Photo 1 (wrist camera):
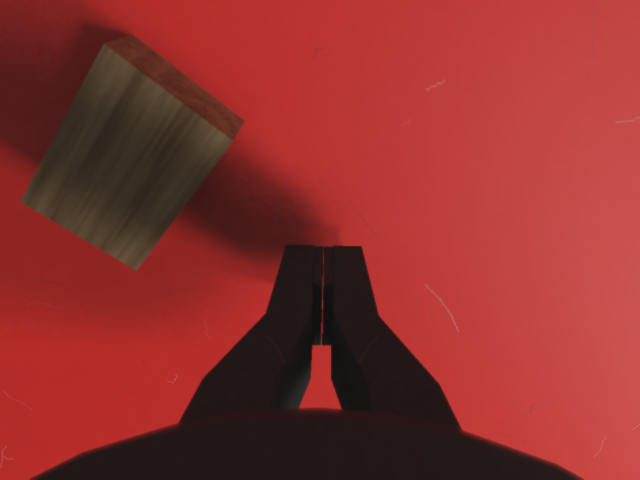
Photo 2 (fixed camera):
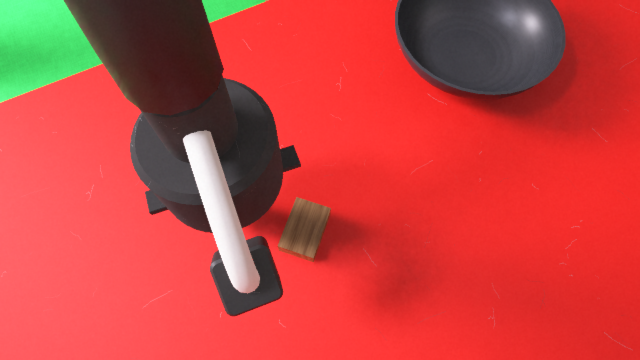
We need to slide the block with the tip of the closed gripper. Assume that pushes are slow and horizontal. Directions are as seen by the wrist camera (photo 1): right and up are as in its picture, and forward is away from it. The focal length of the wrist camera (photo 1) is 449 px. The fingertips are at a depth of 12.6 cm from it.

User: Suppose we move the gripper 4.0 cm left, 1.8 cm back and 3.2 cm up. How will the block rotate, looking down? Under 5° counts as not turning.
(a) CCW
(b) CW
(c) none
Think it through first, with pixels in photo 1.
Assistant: The push goes from [323, 276] to [156, 147].
In photo 1, it goes mostly left.
The center of mass is at [134, 160].
The push's line passes above the center of mass.
Pushing left, above the center of mass, turns it counterclockwise.
Answer: a
